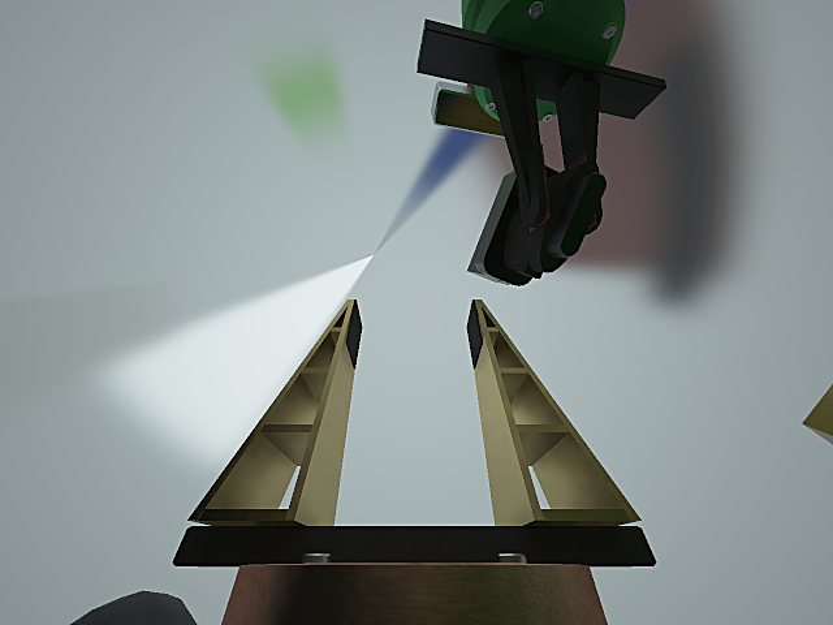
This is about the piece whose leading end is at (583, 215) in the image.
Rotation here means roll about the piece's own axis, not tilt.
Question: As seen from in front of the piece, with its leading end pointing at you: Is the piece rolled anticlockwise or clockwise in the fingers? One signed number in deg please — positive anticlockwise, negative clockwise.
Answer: -15
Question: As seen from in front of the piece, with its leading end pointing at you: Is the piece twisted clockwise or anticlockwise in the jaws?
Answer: clockwise
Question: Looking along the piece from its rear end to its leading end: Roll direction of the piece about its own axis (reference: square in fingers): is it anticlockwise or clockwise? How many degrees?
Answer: anticlockwise, 15°
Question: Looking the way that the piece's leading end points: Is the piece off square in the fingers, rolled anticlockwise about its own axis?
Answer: yes
